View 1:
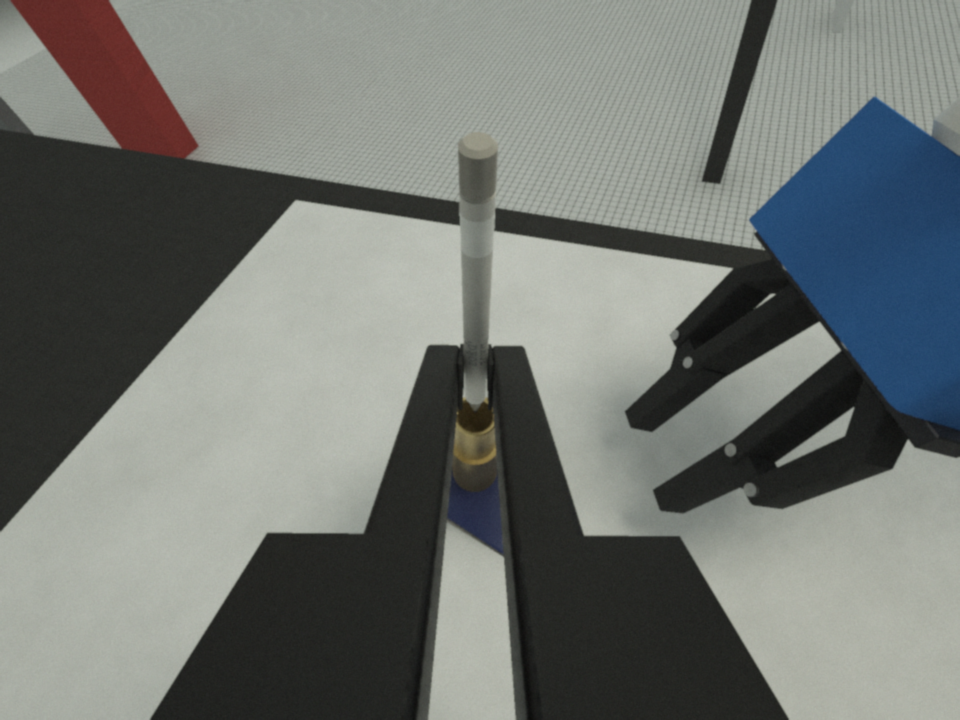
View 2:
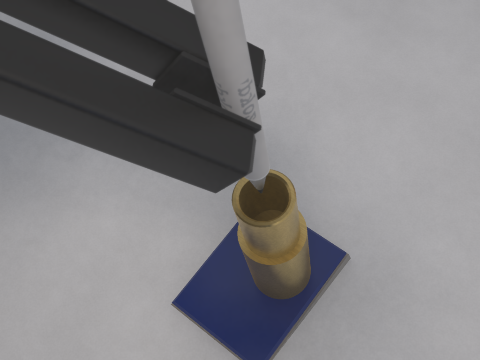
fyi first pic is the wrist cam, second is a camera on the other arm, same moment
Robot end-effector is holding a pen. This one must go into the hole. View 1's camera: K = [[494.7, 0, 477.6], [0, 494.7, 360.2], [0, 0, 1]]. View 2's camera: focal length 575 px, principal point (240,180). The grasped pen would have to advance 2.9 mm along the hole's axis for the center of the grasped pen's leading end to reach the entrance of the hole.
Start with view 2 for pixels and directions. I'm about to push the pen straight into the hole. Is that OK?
Yes. It's lined up and straight, so slide it straight in.
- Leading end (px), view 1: (475,412)
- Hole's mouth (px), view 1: (475,414)
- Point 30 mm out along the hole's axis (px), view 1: (475,375)
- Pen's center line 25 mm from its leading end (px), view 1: (475,379)
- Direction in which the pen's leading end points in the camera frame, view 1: [-0.01, 0.52, 0.85]
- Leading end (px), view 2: (261,192)
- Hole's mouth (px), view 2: (263,196)
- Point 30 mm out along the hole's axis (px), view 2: (249,139)
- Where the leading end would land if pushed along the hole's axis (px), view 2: (262,196)
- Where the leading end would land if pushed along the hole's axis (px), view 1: (475,415)
